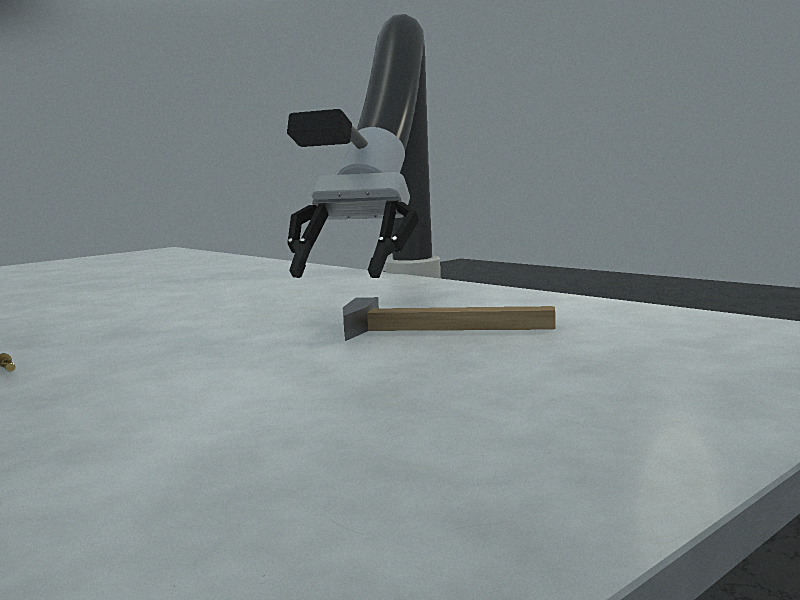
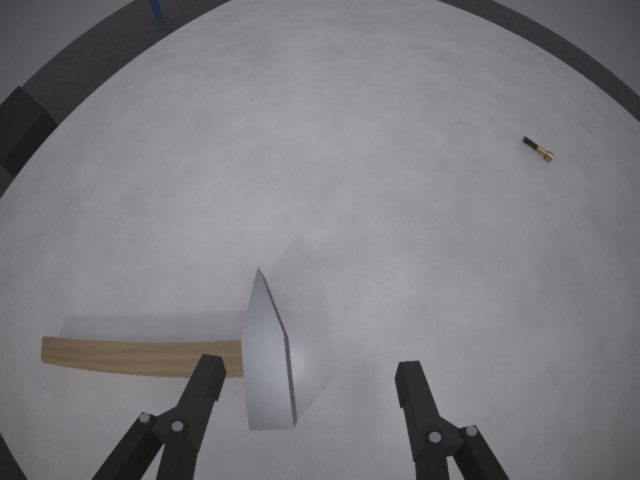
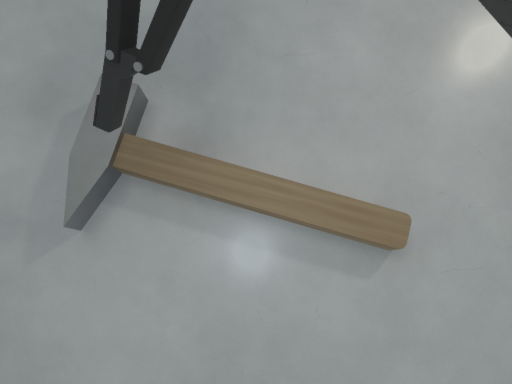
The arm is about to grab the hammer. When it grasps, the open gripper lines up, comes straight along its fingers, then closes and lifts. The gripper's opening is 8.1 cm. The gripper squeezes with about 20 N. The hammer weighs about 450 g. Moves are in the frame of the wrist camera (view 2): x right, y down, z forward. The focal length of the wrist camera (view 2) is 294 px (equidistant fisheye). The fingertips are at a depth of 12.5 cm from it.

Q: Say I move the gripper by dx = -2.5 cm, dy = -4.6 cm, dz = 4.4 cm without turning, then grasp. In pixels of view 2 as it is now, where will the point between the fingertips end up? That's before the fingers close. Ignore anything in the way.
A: (268, 263)

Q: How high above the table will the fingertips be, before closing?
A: 3.7 cm

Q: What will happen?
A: The fingers miss it, and close on air.

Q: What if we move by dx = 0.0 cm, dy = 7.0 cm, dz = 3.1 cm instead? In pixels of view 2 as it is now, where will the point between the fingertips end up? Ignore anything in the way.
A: (312, 444)

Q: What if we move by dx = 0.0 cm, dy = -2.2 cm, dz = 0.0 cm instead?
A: (308, 326)

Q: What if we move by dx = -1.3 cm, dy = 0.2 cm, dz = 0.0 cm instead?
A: (280, 374)

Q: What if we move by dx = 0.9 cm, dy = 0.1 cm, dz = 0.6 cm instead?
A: (329, 368)
